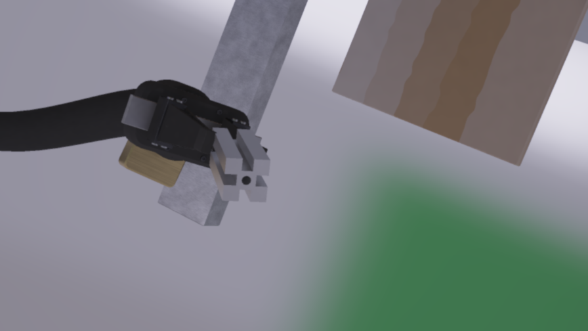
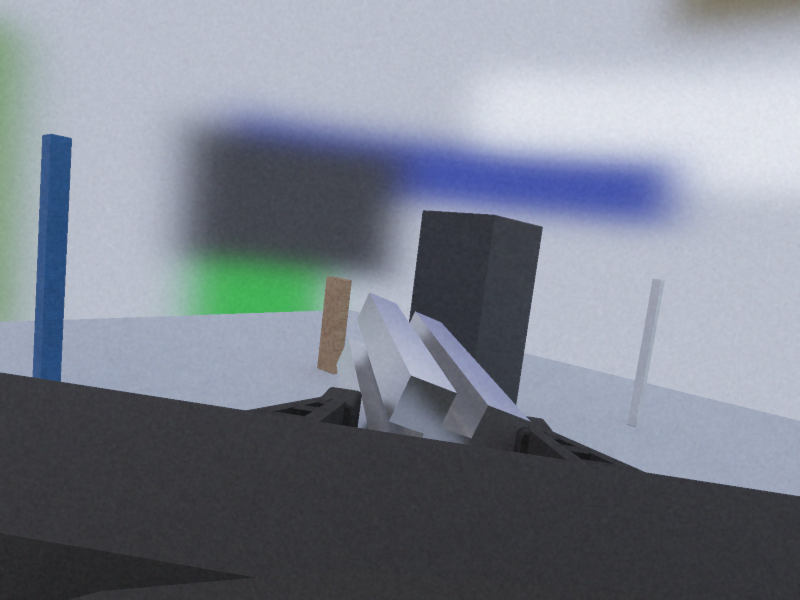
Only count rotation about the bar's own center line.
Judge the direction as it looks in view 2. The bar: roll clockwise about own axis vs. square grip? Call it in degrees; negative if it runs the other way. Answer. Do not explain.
+18

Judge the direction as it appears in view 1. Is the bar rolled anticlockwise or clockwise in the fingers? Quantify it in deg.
anticlockwise, 18 deg
